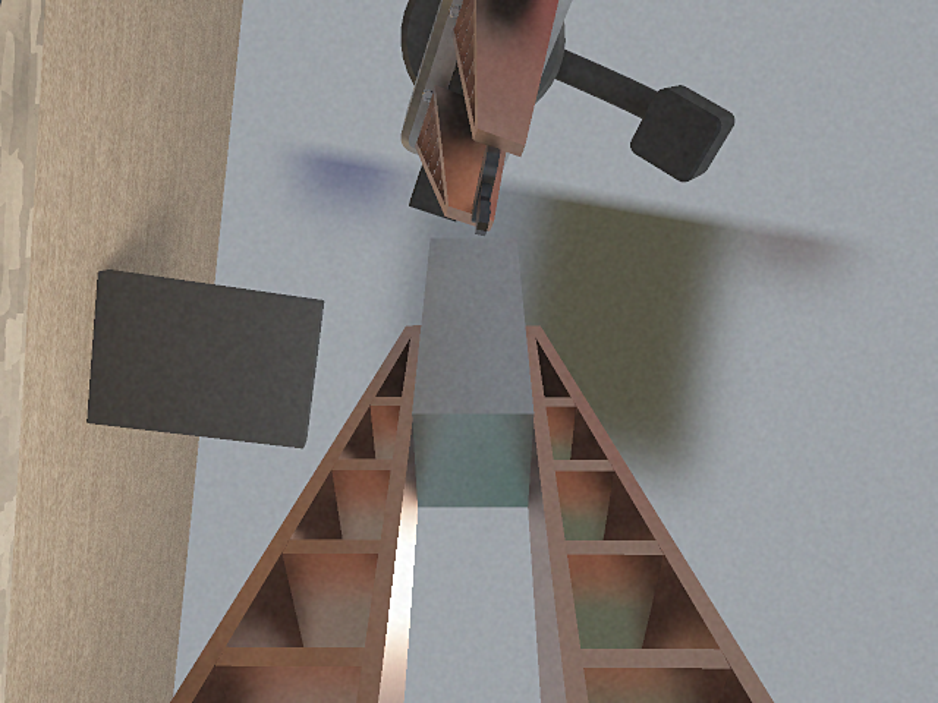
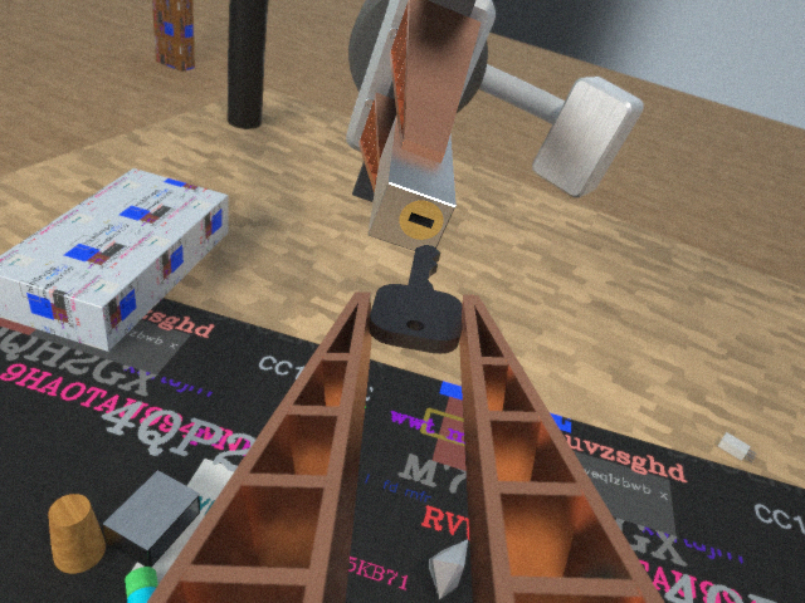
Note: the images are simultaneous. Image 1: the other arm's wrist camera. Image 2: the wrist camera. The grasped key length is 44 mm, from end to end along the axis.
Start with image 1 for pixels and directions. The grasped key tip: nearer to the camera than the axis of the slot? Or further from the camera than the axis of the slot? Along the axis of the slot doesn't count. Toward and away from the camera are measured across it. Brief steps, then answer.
Image 1: tip at (482, 226), slot at (479, 268)
Image 2: tip at (428, 249), slot at (421, 220)
Let g be the gap along the axis, d the offset away from image 1's camera, and s the offset to the right in image 1
s ≈ 0.8 mm
In image 1 it looks 10.0 mm out along the axis: 0.49 g - 0.87 d = 10.0
In image 2 it looks 2.1 mm across the axis (right is positive): -0.93 d + 0.37 s = 2.1
Solving: g = 17.0 mm, d = -1.9 mm
Answer: Nearer
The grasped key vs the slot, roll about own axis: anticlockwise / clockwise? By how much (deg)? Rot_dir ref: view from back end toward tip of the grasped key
Anticlockwise, 12°
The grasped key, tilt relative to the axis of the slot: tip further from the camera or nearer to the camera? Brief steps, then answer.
Tip at (482, 226)
30 mm back along its center line: (485, 186)
If it were straight, that would be at (481, 176)
The difference has a component of 10.0 px further from the camera
At about 3.46 px/mm, that's 10.0 / 3.46 = 2.9 mm
Its back end leans asin(2.9 / 30) = 6° that way, so its tip points nearer to the camera
Answer: Nearer
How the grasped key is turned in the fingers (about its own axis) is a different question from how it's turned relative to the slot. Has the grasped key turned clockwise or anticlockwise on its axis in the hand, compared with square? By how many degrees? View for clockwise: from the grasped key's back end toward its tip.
Clockwise, 8°
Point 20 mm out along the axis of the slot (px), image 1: (479, 227)
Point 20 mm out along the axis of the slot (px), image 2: (420, 255)
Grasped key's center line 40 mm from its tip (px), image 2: (414, 331)
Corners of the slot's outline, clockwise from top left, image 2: (411, 212), (434, 220), (431, 228), (407, 220)
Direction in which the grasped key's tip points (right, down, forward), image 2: [0.11, -0.52, 0.85]
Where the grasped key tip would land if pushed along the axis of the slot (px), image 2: (428, 220)
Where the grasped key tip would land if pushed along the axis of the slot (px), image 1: (483, 260)
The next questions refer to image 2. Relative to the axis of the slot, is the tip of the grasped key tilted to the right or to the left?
Right
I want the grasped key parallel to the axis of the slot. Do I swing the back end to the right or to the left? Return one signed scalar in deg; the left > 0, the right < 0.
-4
